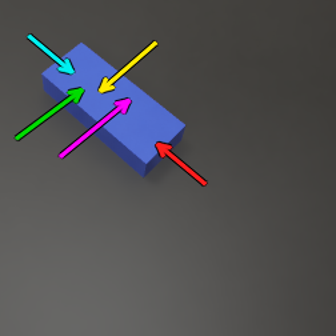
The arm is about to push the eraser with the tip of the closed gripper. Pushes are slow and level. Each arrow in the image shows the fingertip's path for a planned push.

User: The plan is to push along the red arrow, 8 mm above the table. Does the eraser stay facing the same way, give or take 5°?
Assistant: Yes
